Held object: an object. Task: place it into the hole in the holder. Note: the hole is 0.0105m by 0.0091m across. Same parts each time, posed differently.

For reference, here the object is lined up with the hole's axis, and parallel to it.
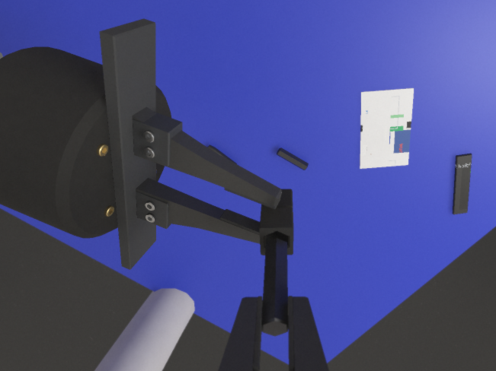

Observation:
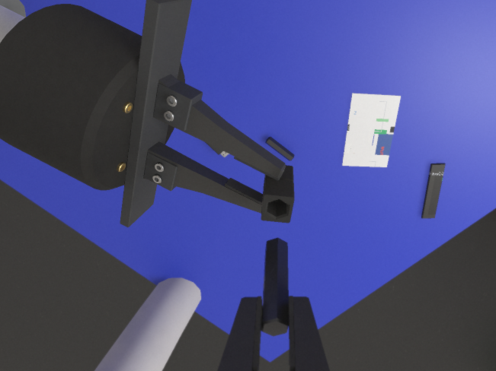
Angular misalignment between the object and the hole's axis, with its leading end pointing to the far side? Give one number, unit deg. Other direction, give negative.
0
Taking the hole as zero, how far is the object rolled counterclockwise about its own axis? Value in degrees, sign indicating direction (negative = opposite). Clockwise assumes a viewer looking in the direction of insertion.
0
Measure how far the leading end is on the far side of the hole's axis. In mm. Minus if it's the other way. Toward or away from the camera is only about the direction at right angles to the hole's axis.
-0.1
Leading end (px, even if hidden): [276, 245]
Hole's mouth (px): [277, 209]
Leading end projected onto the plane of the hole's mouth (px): [277, 209]

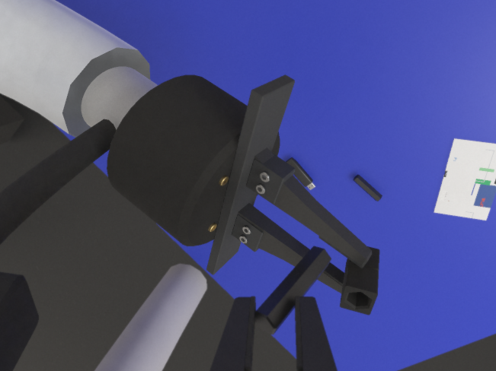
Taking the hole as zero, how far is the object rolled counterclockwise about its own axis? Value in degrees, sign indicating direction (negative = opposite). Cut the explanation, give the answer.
-10
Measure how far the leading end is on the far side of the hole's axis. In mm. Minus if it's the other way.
-26.5
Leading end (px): [321, 254]
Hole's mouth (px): [358, 300]
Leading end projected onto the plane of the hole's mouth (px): [322, 248]
